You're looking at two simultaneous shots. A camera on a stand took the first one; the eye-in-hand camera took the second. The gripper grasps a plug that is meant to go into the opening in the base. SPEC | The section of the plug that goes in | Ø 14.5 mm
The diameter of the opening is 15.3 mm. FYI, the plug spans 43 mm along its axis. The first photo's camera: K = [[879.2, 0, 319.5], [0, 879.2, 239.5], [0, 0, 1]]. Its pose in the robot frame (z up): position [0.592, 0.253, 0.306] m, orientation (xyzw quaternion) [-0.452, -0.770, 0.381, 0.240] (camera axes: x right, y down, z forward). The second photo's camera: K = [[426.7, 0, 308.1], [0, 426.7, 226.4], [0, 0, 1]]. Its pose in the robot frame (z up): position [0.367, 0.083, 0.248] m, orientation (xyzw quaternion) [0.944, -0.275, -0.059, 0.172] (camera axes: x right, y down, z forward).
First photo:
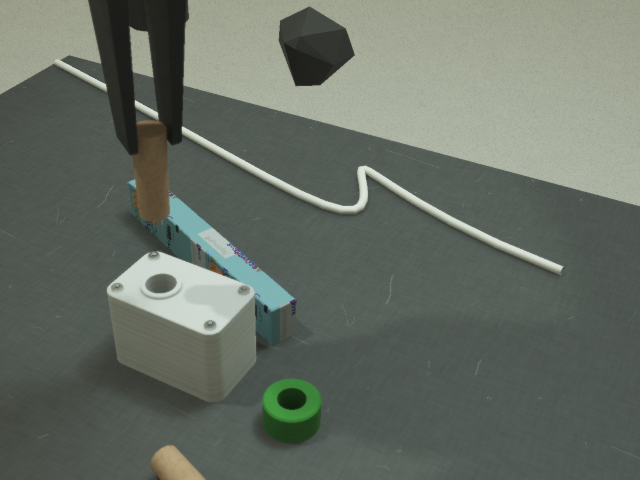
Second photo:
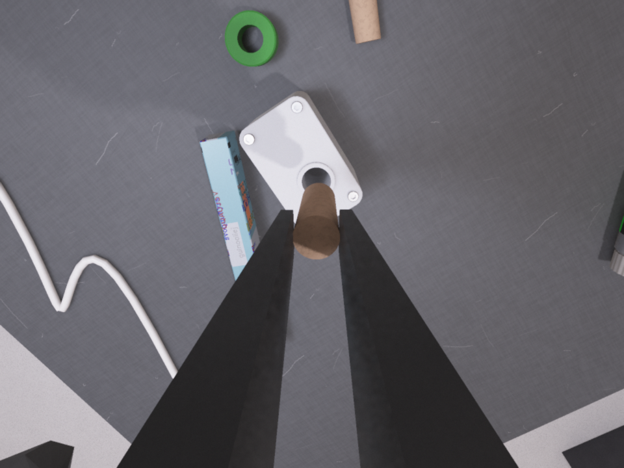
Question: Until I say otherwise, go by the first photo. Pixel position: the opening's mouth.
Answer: [161, 283]
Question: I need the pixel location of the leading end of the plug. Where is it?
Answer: [154, 212]
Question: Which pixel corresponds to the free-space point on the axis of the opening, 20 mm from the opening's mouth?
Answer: [157, 250]
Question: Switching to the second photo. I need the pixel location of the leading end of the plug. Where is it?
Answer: [318, 198]
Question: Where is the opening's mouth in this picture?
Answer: [316, 181]
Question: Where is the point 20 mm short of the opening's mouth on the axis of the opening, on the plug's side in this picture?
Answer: [316, 192]
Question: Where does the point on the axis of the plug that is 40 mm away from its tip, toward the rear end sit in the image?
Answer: [316, 234]
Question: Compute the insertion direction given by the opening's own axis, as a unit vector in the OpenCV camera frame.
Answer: [0.02, -0.36, 0.93]
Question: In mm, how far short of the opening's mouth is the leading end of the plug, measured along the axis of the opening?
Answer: 44.7 mm
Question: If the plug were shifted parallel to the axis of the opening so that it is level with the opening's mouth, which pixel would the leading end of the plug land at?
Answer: [318, 173]
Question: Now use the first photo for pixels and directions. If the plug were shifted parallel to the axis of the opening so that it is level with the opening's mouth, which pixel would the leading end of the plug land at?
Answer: [162, 289]
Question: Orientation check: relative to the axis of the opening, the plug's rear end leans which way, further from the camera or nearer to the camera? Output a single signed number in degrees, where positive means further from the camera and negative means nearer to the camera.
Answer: 0
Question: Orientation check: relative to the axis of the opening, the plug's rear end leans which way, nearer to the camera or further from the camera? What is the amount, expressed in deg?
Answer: 0°
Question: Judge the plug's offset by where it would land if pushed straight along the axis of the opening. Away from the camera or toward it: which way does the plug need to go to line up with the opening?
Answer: away
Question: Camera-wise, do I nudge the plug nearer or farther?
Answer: farther
